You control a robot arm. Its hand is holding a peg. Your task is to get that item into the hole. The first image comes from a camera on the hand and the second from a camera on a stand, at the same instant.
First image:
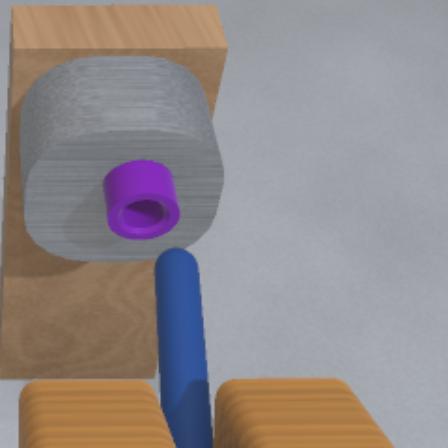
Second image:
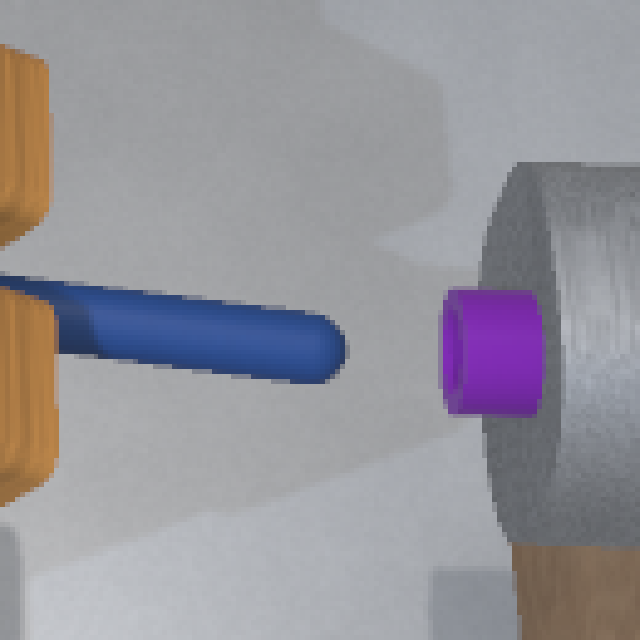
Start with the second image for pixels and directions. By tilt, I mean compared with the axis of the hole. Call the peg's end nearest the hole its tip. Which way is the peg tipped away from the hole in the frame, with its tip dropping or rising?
dropping

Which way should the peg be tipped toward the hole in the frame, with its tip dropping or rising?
rising

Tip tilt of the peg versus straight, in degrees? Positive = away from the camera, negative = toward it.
-2.6°

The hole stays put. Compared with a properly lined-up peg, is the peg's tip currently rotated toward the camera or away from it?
The tip is rotated 2.6° toward the camera.

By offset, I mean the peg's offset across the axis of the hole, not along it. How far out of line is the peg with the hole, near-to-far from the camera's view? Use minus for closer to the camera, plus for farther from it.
-4.2 mm

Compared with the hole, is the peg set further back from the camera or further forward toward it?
Further forward
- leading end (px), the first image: (175, 252)
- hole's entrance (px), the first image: (143, 217)
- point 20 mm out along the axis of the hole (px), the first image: (167, 360)
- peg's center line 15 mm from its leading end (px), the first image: (183, 367)
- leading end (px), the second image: (345, 353)
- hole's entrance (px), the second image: (452, 351)
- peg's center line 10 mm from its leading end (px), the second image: (200, 334)
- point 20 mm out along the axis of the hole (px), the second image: (166, 340)
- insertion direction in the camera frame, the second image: [1.00, 0.03, -0.02]
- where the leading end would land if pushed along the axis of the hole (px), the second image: (464, 357)
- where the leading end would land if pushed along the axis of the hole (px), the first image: (165, 197)
